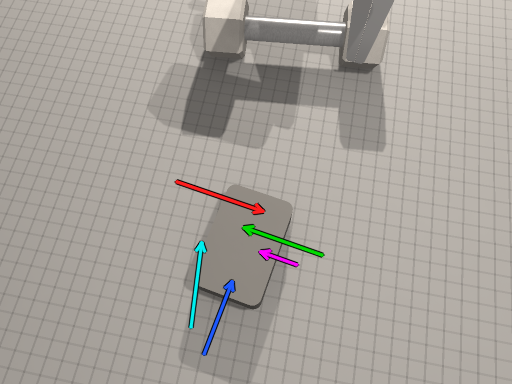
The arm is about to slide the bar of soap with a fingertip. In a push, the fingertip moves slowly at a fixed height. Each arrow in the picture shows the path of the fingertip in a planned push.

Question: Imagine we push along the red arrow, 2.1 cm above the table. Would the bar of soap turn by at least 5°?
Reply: Yes.
